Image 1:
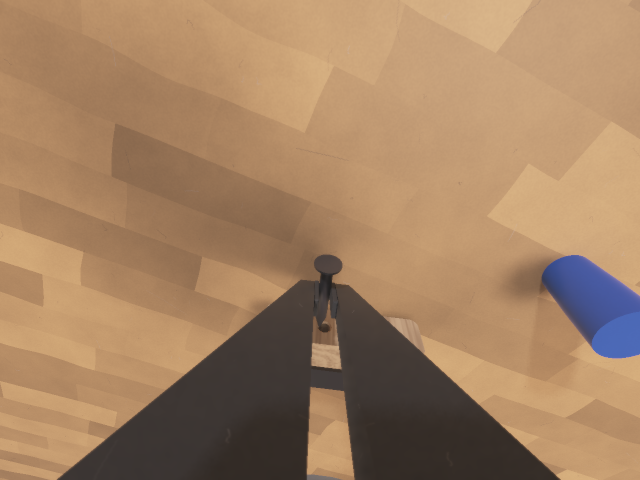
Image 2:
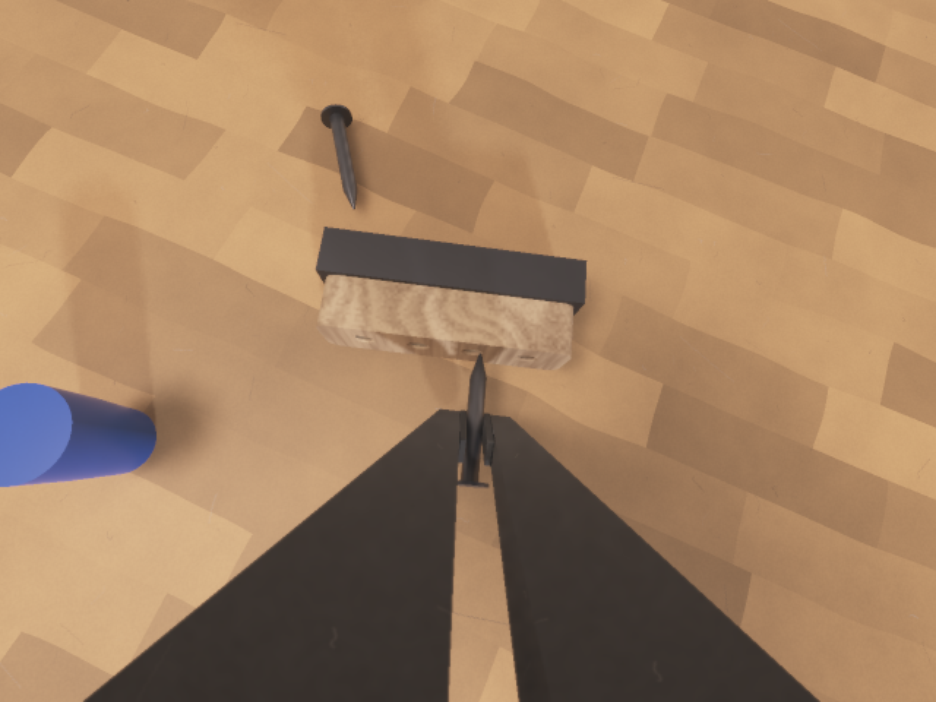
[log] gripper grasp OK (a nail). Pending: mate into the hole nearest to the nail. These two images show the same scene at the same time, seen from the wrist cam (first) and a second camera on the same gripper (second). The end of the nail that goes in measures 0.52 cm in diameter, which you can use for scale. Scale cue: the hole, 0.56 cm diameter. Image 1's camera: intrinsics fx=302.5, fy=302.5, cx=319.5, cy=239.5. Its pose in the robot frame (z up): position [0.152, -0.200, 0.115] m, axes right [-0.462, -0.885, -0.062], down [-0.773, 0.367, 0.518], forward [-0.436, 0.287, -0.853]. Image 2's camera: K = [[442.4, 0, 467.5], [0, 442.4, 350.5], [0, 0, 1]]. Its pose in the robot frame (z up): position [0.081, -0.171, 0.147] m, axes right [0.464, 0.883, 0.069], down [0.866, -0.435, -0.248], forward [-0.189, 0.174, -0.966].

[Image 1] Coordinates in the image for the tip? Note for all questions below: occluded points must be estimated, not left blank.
x=319, y=326

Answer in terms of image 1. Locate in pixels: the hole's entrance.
x=324, y=326

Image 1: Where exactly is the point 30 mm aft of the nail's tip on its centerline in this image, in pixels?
x=325, y=280

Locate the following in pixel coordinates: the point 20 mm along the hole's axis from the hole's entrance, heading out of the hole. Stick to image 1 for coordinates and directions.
x=329, y=295

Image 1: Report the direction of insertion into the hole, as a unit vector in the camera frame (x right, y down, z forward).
[-0.11, 0.85, 0.52]

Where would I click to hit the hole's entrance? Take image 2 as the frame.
x=472, y=352

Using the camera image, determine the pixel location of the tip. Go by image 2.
x=480, y=353

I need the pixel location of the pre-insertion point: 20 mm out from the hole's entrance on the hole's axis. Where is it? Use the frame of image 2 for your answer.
x=465, y=416

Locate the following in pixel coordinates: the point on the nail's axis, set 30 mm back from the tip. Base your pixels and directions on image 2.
x=472, y=451

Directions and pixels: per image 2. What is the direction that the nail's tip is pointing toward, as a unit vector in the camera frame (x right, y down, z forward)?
[0.09, -0.94, 0.34]

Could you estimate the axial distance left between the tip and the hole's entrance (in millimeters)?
0 mm

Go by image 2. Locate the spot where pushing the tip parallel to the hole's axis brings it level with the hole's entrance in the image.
x=480, y=353

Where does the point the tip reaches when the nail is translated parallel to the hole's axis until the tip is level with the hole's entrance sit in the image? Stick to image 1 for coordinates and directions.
x=319, y=326

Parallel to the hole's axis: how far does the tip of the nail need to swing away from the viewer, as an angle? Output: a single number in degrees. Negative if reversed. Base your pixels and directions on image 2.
-5

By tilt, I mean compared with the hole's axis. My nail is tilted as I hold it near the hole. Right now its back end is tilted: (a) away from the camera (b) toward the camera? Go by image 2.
b

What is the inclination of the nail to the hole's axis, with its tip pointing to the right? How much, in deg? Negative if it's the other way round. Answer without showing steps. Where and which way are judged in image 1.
0
